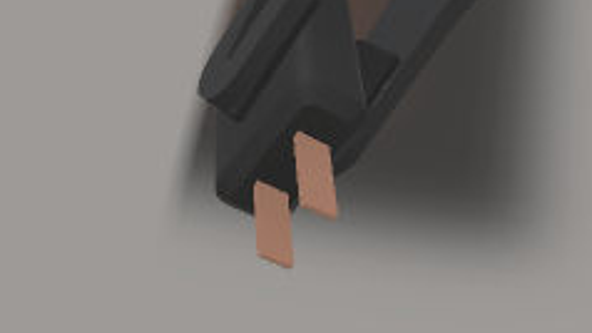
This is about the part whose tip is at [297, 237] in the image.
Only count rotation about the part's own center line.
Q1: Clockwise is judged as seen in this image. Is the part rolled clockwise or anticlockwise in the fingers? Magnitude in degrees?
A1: 6 deg anticlockwise
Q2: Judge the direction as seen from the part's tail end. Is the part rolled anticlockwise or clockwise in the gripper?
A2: clockwise
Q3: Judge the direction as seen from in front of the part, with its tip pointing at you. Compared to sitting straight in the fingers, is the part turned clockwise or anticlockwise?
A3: anticlockwise
